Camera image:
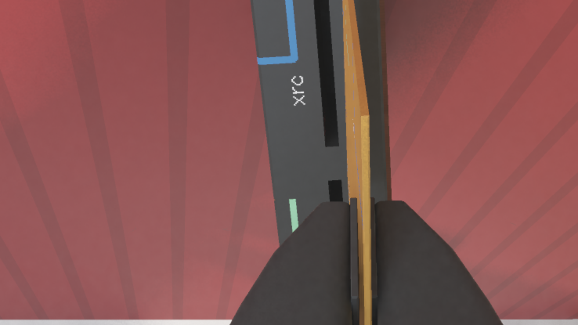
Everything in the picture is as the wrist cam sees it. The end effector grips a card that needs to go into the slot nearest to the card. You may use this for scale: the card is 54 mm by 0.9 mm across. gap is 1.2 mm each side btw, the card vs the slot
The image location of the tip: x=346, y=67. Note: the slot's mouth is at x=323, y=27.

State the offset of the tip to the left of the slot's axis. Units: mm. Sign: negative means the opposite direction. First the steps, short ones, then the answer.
Tip at x=346, y=67, slot at x=323, y=27
Gap along the axis ≈ 5.7 mm
Pushed straight in, it lands at x=346, y=58
Its miss has a component of 23.1 px right
Scale that way ≈ 4.61 px/mm
Offset = 23.1 / 4.61 = 5.0 mm
Answer: -5.0

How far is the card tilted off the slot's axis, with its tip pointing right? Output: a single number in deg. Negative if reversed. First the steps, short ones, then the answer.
Tip at x=346, y=67
50 mm back along its center line: x=356, y=178
If it were straight, that would be at x=350, y=170
The difference has a component of 6.3 px right
At about 6.2 px/mm, that's 6.3 / 6.2 = 1.0 mm
Its back end leans asin(1.0 / 50) = 1° that way, so its tip points left
Answer: -1

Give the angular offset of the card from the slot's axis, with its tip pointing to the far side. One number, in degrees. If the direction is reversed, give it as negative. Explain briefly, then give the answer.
If it were straight, the card would be seen about 19° from end-on
It's seen about 21° from end-on
Its back end leans 21 - 19 = 2° to the far side, so its tip points to the near side
Answer: -2

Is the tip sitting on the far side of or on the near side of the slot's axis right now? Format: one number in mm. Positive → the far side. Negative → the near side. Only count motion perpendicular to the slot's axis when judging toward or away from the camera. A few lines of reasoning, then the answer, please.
Tip at x=346, y=67, slot at x=323, y=27
Gap along the axis ≈ 5.7 mm
Pushed straight in, it lands at x=346, y=58
Its miss has a component of 31.0 px to the far side
Scale that way ≈ 4.5 px/mm
Offset = 31.0 / 4.5 = 6.9 mm
Answer: +6.9

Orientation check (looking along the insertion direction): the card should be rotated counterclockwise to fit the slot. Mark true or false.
True
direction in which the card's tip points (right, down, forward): [-0.04, -0.52, 0.85]
